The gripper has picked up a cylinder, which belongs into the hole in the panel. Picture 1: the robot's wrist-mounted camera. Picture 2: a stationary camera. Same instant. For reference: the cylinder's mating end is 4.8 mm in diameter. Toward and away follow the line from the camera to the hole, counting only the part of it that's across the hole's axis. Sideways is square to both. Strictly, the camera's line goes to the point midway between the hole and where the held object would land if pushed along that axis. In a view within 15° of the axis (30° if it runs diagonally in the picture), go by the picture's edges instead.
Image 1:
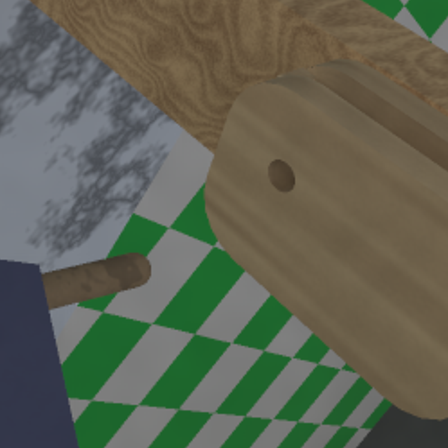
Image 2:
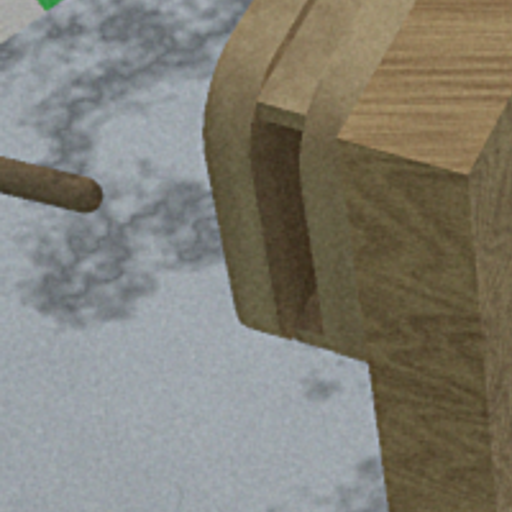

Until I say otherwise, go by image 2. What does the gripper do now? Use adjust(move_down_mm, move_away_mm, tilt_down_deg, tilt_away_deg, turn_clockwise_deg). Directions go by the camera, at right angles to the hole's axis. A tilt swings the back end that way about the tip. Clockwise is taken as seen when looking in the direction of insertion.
adjust(-8.3, 4.8, -2, -8, 0)
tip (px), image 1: (147, 266)
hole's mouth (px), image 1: (281, 176)
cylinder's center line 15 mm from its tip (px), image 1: (59, 288)
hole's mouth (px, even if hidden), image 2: (295, 188)
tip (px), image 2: (99, 198)
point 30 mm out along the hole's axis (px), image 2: (86, 129)
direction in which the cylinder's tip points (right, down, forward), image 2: [0.93, 0.24, -0.27]
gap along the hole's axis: 23.6 mm
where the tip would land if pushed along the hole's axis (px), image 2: (266, 247)
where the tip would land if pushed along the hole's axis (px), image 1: (257, 218)
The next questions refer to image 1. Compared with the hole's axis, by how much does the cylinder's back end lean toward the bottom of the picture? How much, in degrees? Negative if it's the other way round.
-8
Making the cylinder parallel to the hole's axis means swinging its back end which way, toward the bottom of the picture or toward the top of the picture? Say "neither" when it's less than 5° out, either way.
down
